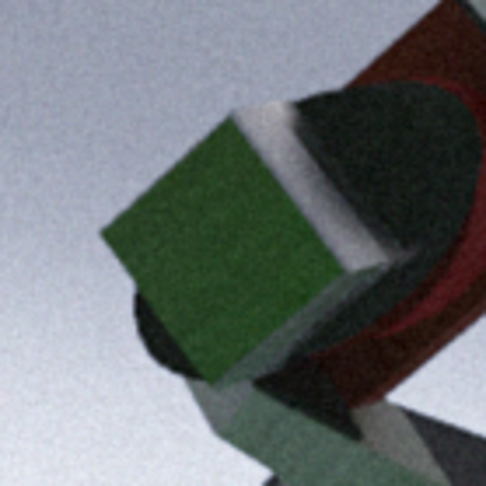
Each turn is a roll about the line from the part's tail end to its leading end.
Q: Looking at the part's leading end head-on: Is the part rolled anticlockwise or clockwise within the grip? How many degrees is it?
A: 10 degrees clockwise
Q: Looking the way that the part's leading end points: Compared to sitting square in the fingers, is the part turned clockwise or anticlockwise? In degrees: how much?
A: 10 degrees anticlockwise
